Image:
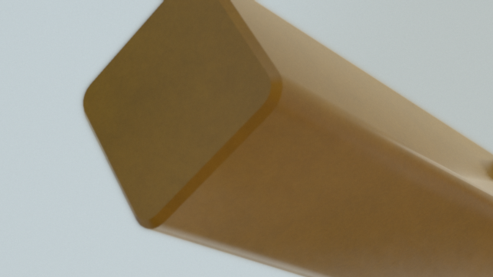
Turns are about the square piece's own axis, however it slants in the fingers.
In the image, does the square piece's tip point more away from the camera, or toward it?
toward
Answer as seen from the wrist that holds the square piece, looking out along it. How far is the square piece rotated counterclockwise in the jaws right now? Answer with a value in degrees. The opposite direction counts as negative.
15.6
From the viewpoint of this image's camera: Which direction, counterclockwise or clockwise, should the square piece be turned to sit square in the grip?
counterclockwise
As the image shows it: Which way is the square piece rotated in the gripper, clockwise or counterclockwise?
clockwise
